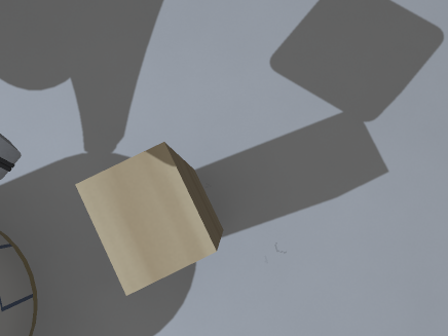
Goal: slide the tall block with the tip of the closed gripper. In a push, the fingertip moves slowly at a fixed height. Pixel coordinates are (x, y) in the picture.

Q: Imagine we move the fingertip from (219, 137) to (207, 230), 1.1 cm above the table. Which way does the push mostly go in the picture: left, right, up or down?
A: down

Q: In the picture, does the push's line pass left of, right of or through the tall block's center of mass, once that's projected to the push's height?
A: Right of it

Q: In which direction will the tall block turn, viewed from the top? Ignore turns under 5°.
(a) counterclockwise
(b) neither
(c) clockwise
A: c
